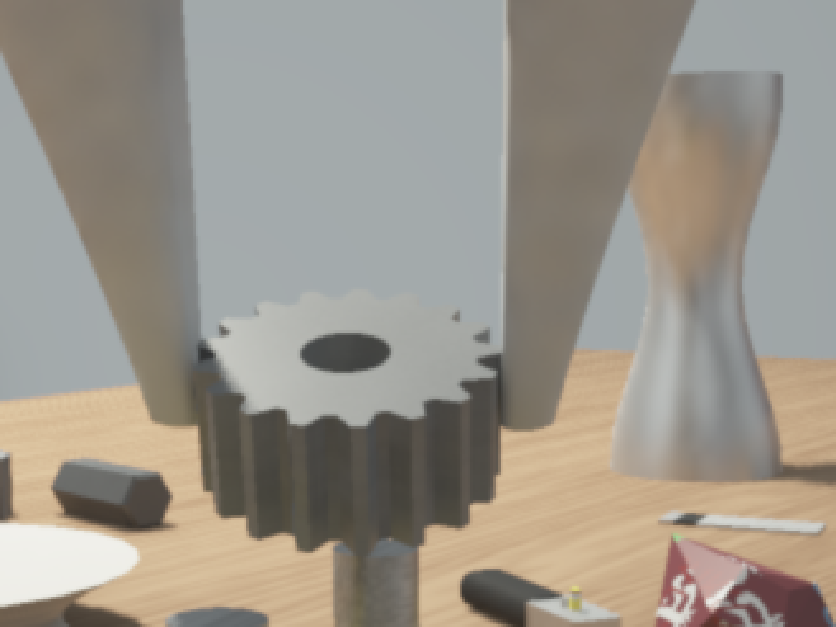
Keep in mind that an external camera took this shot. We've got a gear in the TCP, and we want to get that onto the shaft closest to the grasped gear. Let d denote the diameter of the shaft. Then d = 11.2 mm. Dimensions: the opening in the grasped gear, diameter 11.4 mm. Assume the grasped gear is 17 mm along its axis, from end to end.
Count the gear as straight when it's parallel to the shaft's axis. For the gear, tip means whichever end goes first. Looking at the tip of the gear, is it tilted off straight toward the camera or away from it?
Away

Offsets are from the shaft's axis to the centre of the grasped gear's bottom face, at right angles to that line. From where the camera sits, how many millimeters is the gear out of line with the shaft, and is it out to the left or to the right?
3.1 mm, to the left
